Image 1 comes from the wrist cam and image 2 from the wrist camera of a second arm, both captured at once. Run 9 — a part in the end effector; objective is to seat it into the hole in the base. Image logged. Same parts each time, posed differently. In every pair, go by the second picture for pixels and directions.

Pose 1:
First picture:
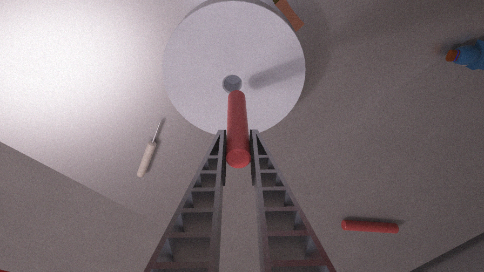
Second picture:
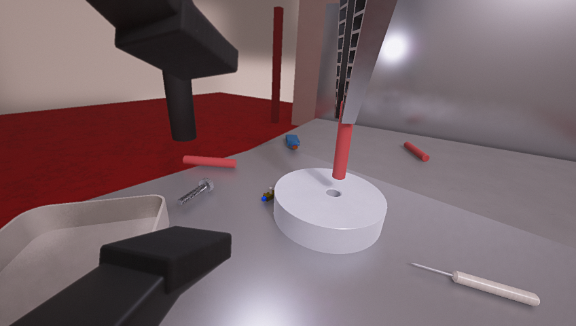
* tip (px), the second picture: (338, 177)
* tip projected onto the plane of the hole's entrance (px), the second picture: (336, 190)
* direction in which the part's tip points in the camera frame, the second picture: [-0.04, 0.92, 0.39]
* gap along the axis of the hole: 18.2 mm

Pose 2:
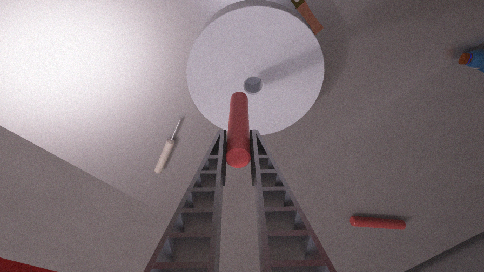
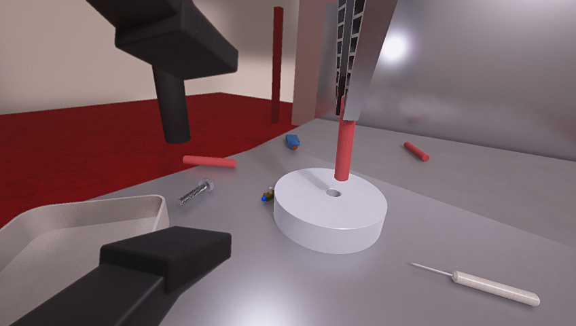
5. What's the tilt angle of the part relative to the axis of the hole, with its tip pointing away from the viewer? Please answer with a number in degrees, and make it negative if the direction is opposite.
2.3
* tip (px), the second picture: (341, 178)
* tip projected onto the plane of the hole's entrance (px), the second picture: (337, 198)
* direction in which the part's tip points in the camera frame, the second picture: [0.00, 0.91, 0.42]
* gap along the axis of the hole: 26.0 mm
